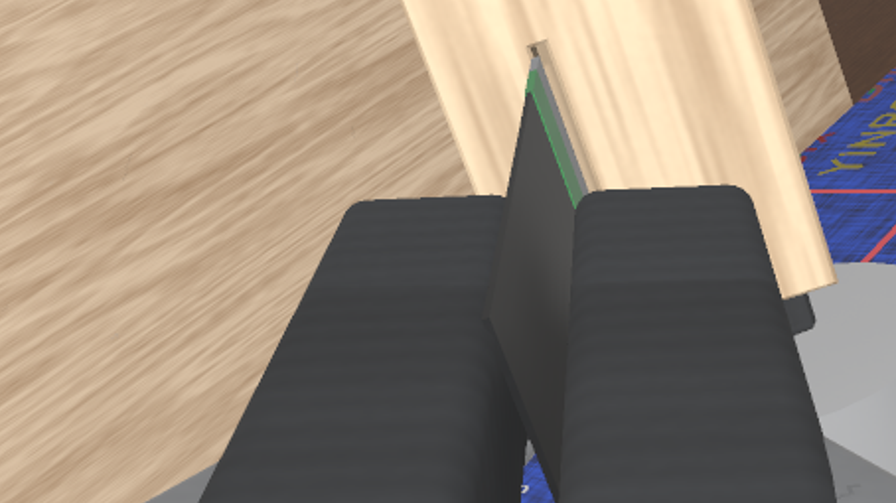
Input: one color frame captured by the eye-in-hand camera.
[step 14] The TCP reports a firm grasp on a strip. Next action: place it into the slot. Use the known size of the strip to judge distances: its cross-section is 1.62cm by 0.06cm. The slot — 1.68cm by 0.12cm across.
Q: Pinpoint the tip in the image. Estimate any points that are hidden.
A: (571, 155)
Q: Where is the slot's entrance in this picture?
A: (573, 145)
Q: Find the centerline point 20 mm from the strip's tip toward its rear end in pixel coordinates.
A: (564, 251)
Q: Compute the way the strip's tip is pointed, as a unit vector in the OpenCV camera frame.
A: [0.00, -0.32, 0.95]
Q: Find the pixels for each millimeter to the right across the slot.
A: 12.9
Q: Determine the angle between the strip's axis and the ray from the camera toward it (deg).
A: 17.7
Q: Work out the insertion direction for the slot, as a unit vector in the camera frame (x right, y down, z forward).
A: [0.00, -0.32, 0.95]
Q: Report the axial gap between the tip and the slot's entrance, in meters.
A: 0.0021
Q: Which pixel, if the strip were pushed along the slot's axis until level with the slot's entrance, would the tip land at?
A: (571, 146)
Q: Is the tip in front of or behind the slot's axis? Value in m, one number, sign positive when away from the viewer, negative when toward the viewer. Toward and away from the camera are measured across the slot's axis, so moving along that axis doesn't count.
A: 0.0001
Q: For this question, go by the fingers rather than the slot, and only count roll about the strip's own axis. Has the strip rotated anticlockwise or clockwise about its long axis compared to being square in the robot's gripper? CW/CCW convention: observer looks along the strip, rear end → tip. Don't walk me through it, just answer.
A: Anticlockwise
